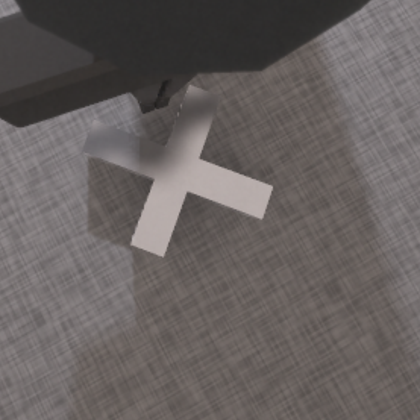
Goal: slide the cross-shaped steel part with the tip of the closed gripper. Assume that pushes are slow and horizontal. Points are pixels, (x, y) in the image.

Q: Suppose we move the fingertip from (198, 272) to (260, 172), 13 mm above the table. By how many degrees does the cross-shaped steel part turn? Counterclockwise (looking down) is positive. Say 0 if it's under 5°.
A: 29
